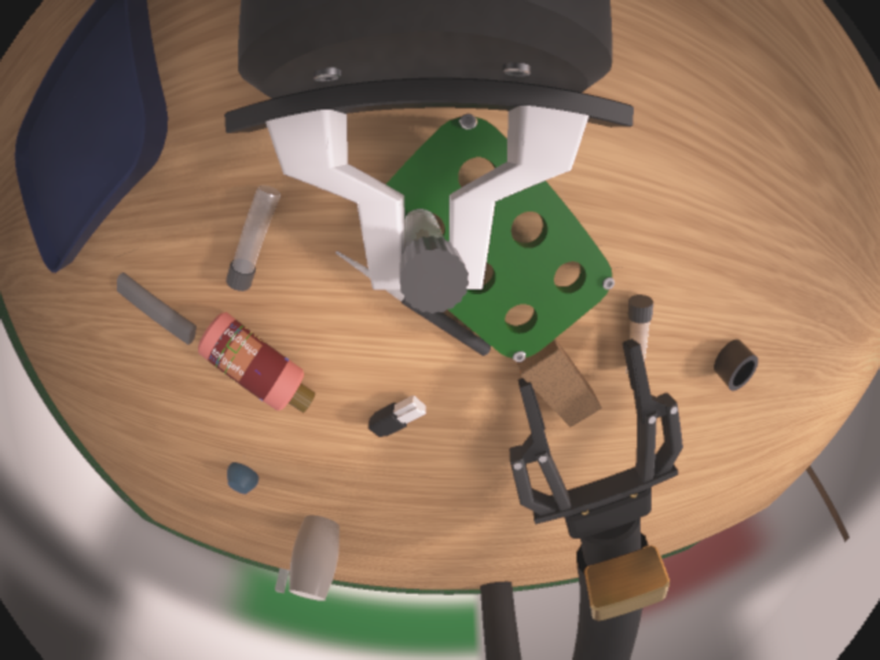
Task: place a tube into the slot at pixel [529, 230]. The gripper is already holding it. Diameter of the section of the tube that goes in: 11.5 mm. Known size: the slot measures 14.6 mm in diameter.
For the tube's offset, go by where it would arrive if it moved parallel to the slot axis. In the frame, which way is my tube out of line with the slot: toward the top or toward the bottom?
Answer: top

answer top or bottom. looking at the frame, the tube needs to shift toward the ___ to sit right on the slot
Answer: bottom

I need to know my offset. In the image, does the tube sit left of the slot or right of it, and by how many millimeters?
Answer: Left of it, 41 mm

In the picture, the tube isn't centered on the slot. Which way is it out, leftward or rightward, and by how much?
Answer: Leftward, 41 mm

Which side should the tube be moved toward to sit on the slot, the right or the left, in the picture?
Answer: right

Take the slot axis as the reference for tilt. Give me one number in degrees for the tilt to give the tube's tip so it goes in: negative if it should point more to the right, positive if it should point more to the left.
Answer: -7°

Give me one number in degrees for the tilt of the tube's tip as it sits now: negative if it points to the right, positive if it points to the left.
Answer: +7°

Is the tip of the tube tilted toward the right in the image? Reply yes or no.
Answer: no
